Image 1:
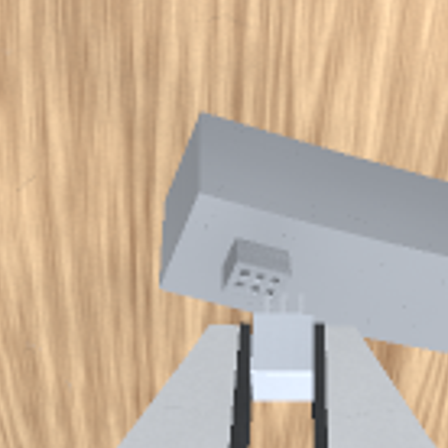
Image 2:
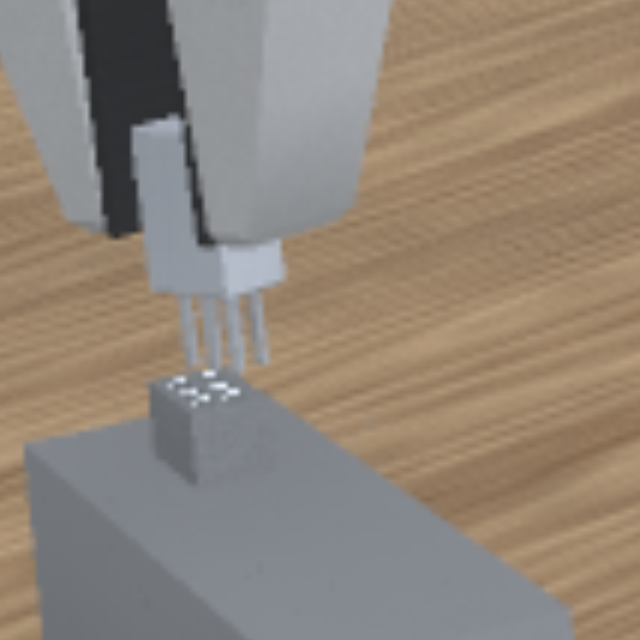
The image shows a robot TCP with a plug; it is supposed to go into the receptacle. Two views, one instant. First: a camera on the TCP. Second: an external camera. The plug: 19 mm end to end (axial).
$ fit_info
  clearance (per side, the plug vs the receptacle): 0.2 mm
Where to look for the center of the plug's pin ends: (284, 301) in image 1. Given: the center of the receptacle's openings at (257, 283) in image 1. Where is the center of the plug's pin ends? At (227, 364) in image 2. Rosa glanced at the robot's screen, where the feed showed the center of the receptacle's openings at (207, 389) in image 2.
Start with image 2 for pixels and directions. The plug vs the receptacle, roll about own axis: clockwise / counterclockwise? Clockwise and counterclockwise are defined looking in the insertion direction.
Counterclockwise
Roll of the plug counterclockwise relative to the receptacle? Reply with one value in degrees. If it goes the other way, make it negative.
21
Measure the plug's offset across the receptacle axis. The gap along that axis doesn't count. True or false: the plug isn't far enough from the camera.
True
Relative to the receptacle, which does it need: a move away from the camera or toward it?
away
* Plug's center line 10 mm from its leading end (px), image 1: (282, 345)
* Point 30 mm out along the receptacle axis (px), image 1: (268, 427)
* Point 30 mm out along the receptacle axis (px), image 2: (174, 15)
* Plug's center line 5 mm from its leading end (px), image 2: (219, 301)
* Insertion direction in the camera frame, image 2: [0.10, 0.97, 0.23]
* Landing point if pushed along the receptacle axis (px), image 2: (230, 403)
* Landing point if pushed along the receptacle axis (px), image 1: (282, 288)
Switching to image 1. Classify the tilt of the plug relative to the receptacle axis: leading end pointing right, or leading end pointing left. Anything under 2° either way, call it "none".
Right
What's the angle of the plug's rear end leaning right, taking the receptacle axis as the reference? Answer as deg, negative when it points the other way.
-5
